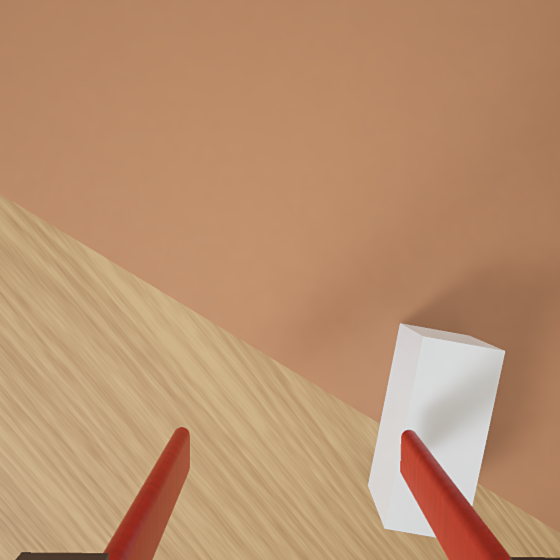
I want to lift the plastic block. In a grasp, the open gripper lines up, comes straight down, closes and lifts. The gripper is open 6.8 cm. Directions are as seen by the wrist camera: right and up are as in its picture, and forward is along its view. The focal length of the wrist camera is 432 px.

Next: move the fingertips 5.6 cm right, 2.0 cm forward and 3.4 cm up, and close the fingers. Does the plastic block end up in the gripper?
Yes.
